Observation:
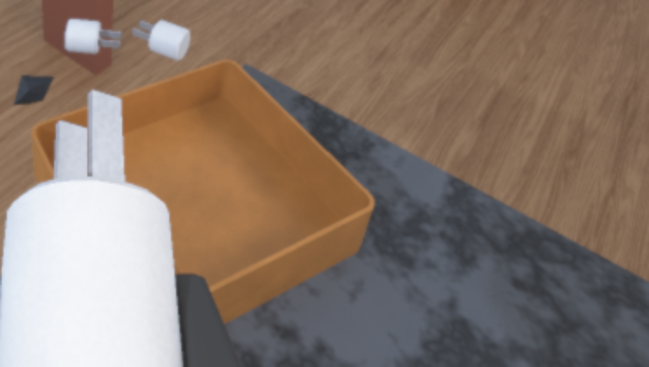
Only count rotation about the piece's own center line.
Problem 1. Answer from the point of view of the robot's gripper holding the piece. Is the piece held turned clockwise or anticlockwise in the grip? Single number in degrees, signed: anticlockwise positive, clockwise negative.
-30

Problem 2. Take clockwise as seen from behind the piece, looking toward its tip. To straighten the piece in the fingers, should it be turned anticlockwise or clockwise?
Anticlockwise

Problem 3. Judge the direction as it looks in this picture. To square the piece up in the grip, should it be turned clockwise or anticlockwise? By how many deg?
Anticlockwise, 30°

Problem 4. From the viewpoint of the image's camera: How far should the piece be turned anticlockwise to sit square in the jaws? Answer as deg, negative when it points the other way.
30
